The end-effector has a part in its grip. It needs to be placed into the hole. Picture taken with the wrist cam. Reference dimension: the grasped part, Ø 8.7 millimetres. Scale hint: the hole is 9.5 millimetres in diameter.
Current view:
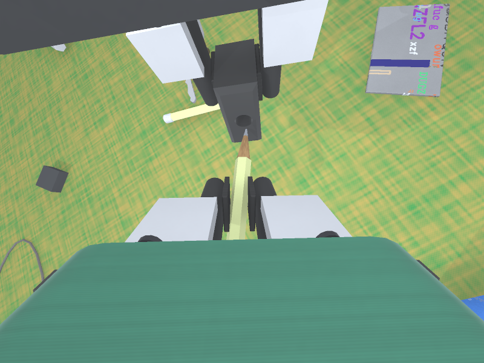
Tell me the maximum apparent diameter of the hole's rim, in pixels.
17 px
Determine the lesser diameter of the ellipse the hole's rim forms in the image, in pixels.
12 px
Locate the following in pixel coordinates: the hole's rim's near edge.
[243, 114]
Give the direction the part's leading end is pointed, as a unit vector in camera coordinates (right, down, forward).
[0.09, -0.94, 0.33]
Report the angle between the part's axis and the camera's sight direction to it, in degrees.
55 deg
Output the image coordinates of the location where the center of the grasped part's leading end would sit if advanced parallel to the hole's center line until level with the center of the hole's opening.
[246, 127]
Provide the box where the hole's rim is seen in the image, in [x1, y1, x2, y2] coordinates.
[235, 114, 252, 126]
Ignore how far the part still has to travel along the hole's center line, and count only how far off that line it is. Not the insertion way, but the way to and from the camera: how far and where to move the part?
5.7 mm closer to the camera
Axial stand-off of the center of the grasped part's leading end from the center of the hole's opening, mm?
1.1 mm
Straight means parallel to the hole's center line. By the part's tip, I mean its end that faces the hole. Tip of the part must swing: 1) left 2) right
1
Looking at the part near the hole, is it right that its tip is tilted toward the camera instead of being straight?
Yes
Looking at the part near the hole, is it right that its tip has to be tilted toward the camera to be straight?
No
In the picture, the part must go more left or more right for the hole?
More left
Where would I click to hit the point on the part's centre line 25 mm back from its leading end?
[242, 169]
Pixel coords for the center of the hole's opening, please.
[243, 121]
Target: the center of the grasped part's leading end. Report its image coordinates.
[246, 129]
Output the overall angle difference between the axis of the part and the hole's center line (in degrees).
7 deg
